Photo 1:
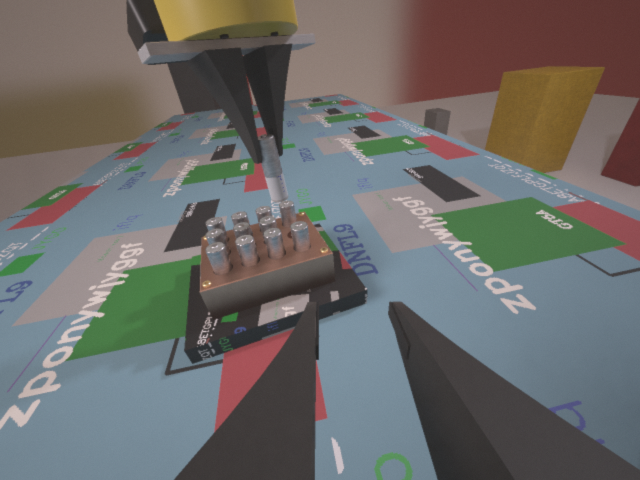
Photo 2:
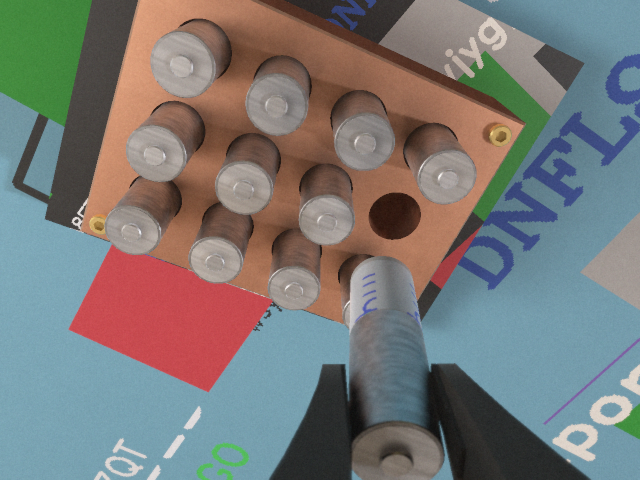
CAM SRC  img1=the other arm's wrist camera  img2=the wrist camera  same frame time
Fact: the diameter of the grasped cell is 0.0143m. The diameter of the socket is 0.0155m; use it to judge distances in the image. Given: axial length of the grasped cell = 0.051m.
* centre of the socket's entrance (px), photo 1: [295, 234]
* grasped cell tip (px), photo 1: [280, 198]
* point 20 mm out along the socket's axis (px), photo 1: [292, 215]
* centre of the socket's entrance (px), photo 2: [394, 216]
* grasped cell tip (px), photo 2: [381, 282]
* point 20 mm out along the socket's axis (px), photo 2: [404, 248]
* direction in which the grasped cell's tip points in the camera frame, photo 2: [0.06, -0.45, 0.89]
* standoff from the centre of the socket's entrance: 39.0 mm
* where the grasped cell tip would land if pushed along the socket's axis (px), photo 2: [367, 211]
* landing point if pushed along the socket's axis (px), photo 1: [287, 237]

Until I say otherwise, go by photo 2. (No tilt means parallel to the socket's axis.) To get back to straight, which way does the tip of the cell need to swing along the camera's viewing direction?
Toward the camera

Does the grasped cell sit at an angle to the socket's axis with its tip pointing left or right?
right

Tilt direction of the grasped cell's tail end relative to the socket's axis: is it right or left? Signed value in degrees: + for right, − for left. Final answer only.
-3

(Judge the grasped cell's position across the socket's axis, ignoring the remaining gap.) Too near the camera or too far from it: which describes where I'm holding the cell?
Too near the camera.

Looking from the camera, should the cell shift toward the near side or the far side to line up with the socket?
Far side
